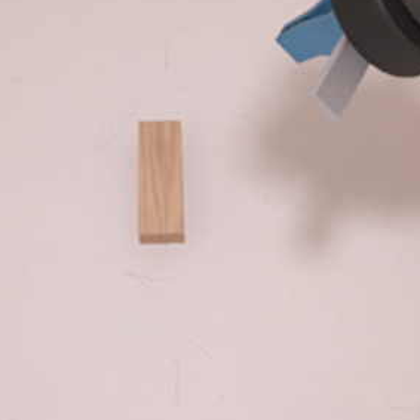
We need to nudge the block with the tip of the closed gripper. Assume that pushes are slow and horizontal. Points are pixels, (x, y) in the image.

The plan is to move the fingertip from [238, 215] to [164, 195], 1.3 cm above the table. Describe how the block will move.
It slides, and turns clockwise by about 25° (seen from above).
